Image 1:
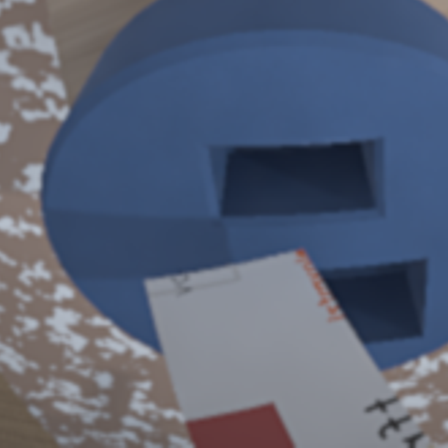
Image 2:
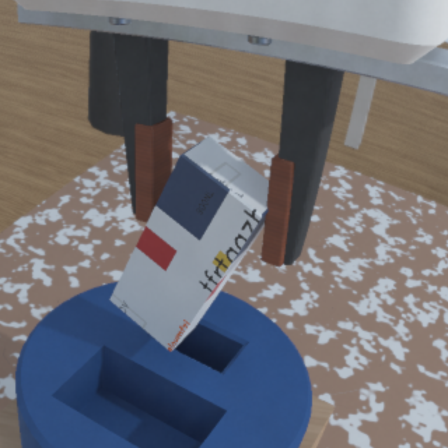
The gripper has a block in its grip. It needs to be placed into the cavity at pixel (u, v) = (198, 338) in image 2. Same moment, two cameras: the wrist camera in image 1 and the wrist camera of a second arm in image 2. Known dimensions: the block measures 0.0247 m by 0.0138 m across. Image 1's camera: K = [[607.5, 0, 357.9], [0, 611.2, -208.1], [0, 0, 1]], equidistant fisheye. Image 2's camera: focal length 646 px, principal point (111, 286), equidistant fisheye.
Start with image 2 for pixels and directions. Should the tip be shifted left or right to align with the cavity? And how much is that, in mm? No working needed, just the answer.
Right, 15.6 mm
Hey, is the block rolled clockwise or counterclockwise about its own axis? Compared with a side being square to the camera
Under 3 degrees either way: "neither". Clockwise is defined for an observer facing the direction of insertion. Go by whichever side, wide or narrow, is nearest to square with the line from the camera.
Clockwise
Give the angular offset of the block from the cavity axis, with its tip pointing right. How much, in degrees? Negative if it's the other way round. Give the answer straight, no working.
-16
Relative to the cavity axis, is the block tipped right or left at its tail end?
Right
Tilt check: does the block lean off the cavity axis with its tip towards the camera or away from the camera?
Away
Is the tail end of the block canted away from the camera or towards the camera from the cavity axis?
Towards
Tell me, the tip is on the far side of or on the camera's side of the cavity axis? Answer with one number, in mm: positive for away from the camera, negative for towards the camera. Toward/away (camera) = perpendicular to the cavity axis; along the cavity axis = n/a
-6.0
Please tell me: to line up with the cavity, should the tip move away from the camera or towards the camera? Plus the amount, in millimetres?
Away, 6.0 mm
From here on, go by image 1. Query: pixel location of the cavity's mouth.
(294, 186)
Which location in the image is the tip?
(229, 291)
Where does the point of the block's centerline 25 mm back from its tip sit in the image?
(284, 414)
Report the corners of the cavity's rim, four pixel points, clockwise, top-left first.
(206, 151), (375, 143), (376, 214), (219, 221)
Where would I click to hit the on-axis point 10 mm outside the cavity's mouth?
(296, 226)
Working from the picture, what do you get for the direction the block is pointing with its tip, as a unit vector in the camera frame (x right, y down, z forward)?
[-0.42, -0.06, 0.90]
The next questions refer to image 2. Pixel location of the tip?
(152, 314)
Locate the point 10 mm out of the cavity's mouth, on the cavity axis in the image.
(202, 316)
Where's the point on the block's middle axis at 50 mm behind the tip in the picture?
(216, 205)
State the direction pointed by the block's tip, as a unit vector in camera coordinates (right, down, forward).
[-0.28, 0.59, 0.76]
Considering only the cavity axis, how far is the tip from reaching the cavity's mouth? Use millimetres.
13.0 mm
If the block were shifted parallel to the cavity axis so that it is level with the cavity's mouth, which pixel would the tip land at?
(148, 344)
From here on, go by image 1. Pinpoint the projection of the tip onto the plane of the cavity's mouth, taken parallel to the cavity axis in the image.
(233, 238)
